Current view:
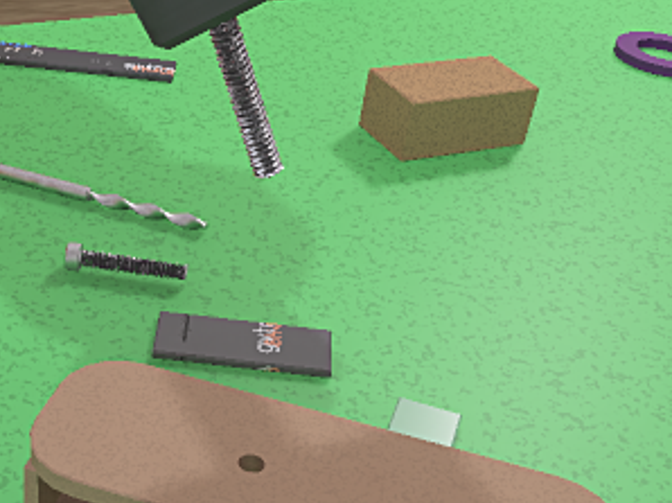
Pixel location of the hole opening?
[251, 463]

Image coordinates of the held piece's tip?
[269, 172]

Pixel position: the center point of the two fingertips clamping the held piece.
[236, 4]

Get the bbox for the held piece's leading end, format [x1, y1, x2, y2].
[254, 164, 283, 179]

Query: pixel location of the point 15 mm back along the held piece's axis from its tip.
[241, 84]

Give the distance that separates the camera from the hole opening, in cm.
21.5 cm

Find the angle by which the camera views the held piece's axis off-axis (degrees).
67°

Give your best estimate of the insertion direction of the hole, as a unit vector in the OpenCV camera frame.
[-0.08, 0.78, 0.61]

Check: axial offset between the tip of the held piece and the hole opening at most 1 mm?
no

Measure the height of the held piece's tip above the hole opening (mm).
61.9 mm

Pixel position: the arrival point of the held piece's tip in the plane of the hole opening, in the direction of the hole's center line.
[230, 458]

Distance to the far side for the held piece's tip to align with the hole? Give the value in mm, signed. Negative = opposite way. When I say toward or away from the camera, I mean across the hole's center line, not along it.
-0.6

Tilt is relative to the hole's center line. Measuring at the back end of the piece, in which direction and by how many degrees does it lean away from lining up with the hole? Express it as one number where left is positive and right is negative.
+23°

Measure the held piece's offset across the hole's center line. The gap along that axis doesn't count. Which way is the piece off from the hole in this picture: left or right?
left

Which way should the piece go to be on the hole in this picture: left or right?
right
